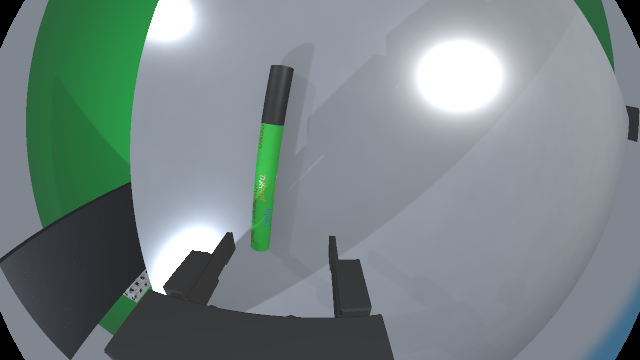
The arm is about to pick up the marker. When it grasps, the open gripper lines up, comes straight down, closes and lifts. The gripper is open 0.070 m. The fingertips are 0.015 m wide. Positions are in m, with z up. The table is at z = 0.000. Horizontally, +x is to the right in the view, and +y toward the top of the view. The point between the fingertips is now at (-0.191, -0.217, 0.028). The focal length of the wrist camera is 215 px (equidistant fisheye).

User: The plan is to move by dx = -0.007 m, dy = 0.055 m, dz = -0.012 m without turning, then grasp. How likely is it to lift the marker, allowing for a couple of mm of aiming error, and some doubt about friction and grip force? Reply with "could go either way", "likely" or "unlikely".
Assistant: unlikely
